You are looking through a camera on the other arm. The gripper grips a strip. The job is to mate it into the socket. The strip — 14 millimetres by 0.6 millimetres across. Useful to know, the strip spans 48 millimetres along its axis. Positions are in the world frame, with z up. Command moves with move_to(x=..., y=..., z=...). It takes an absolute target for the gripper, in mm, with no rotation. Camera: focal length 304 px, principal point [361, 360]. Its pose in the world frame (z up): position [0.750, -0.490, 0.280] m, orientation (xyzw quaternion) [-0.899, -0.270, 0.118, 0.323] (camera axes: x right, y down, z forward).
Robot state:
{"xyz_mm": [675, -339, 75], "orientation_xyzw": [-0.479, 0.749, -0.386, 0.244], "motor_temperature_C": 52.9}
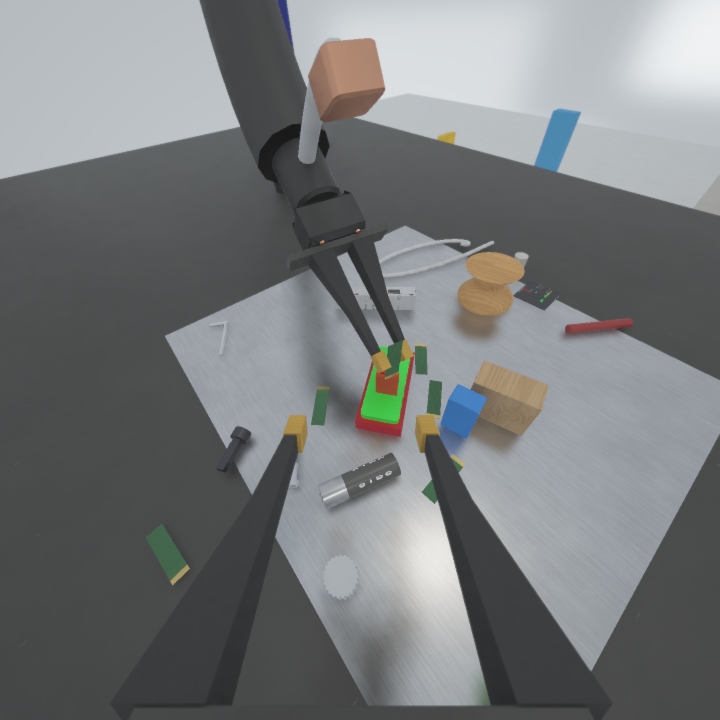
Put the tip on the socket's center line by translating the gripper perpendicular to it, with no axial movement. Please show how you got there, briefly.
Now at [675, -339, 75]
Move by [-5, 1, 0]
x: 675 - 5 = 670
y: -339 + 1 = -338
z: 75 + 0 = 75
Answer: move_to(x=670, y=-338, z=75)
